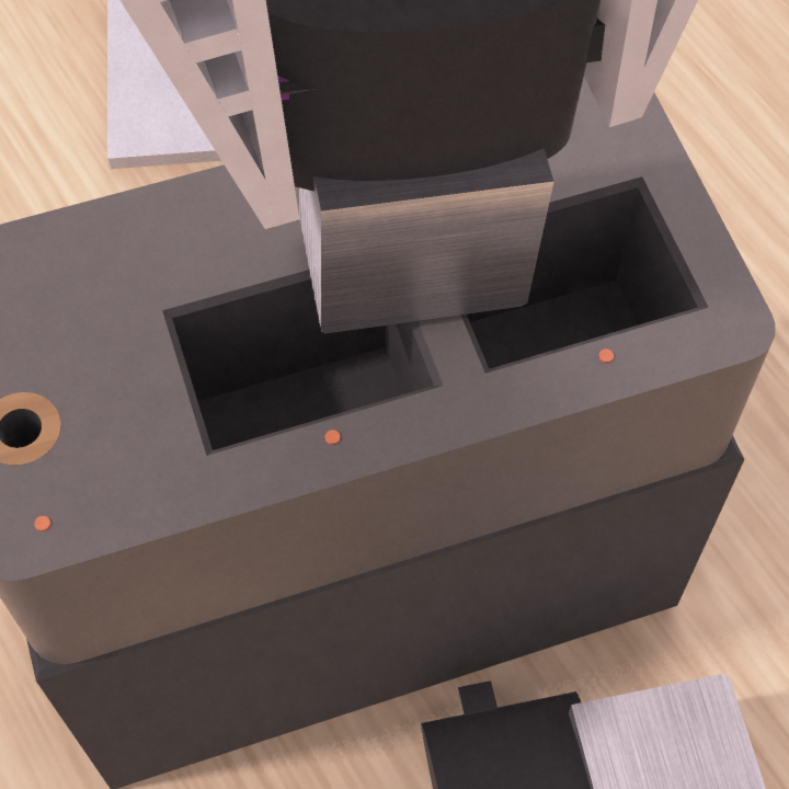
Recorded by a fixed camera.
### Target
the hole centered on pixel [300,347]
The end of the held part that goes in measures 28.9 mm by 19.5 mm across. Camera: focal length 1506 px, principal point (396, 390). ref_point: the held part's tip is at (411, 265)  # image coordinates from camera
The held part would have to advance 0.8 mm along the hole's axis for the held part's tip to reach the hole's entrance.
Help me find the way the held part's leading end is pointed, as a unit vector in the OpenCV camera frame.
[-0.04, 0.49, 0.87]

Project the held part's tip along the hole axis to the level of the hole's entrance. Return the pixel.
(411, 268)

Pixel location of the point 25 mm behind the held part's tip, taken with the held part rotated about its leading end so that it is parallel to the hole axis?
(412, 156)

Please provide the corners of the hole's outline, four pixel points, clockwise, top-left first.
(171, 314), (383, 254), (434, 381), (211, 447)

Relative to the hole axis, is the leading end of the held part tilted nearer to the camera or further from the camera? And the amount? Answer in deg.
nearer, 1°

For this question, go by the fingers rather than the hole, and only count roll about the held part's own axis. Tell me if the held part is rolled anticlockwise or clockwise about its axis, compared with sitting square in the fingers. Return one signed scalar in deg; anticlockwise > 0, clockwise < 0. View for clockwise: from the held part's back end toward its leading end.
-8

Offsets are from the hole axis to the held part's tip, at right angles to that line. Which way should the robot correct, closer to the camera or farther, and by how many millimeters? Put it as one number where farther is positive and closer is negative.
-12.2 mm

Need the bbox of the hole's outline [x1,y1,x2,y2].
[171, 254, 434, 447]

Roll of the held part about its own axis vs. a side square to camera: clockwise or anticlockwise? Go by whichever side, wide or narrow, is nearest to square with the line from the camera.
anticlockwise

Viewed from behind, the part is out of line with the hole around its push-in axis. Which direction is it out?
Clockwise

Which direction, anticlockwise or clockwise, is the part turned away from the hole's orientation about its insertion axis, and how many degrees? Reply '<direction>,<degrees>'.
clockwise,8

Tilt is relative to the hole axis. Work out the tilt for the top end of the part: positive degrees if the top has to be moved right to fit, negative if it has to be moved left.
-3°

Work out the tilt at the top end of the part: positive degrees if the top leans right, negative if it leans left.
+3°

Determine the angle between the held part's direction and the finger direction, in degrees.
5°
